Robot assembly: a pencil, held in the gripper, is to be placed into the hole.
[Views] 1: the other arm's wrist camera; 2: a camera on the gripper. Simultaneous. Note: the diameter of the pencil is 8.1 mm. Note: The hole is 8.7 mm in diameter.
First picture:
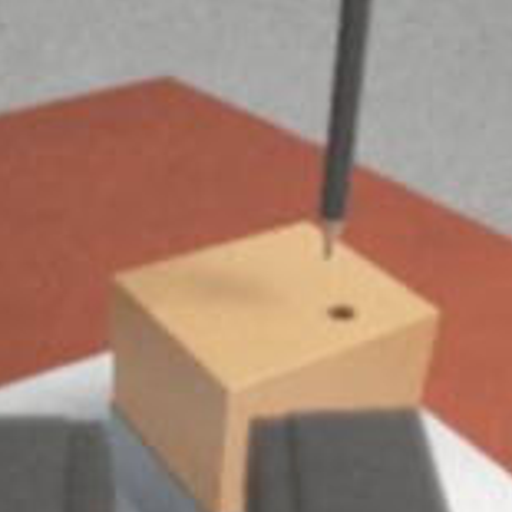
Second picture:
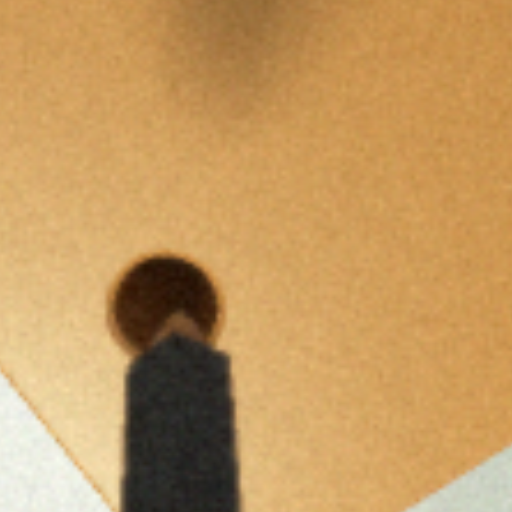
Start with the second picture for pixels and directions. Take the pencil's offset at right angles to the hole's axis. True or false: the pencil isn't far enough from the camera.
True
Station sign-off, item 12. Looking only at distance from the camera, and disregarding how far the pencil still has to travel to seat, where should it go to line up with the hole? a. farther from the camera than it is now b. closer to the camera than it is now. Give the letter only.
a
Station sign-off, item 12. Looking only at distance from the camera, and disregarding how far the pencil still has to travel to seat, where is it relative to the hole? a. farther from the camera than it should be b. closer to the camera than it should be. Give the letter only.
b
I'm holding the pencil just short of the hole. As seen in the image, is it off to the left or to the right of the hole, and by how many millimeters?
To the right, 1.1 mm
